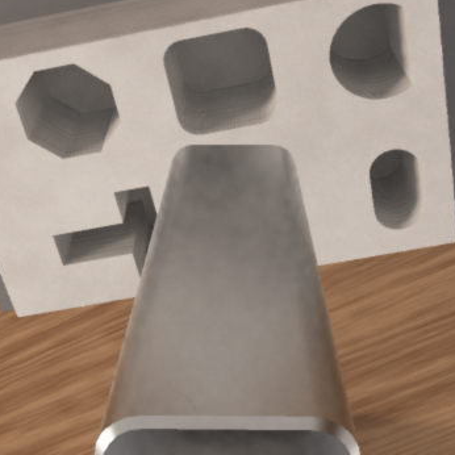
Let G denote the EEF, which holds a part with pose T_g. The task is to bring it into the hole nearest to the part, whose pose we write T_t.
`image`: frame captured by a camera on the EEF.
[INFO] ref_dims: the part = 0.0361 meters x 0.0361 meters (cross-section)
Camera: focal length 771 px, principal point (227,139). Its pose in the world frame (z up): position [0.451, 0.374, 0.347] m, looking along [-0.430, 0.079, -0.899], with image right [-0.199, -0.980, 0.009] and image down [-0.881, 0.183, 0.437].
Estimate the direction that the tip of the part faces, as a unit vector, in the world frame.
[-0.17, 0.01, -0.99]

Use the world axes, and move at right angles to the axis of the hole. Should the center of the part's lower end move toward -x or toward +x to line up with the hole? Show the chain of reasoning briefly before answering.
Move to the right ≈ -3.0 mm, along [-0.18, -0.98, 0.00]
Move further from the camera ≈ -11.2 mm, along [-0.98, 0.18, 0.00]
x: -3.0 × -0.18 + -11.2 × -0.98 = 11.5 mm
Answer: +x

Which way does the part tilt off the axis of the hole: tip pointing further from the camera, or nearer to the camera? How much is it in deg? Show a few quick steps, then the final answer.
If it were straight, the part would be seen about 31° from end-on
It's seen about 21° from end-on
Its rear end leans 31 - 21 = 10° nearer to the camera, so its tip points further from the camera
Answer: 10° further

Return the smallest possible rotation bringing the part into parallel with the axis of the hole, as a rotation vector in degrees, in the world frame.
[-1, -10, 0]

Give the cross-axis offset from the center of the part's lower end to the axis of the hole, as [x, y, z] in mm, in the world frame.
[11.6, 0.9, 0.0]

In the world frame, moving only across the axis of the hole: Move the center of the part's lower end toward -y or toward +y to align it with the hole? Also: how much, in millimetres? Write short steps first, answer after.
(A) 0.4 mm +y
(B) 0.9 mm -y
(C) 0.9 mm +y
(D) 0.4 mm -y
Move to the right ≈ -3.0 mm, along [-0.18, -0.98, 0.00]
Move further from the camera ≈ -11.2 mm, along [-0.98, 0.18, 0.00]
y: -3.0 × -0.98 + -11.2 × 0.18 = 0.9 mm
Answer: C

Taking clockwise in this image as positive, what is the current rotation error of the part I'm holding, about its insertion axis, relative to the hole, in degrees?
+11°

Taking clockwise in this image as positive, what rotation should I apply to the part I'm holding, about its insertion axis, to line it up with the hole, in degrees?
-11°

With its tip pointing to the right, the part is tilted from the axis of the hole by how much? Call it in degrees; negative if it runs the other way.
1

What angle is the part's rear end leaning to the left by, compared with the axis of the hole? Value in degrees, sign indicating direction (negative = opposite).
1

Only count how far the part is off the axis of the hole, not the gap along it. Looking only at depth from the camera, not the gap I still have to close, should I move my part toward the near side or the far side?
Toward the near side.
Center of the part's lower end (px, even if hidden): (233,201)
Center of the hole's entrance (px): (221,83)
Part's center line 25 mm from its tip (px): (232,235)
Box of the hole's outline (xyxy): [158, 23, 281, 138]
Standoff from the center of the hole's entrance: 66.5 mm
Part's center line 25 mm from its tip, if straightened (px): (234,249)
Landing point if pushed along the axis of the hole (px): (230,110)
